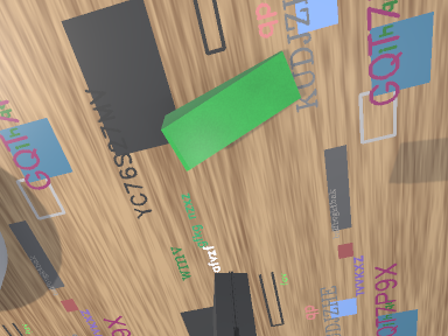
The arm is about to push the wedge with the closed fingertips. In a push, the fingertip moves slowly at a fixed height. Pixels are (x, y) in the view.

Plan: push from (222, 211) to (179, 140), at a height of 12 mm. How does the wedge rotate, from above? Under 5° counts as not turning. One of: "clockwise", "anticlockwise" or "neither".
clockwise
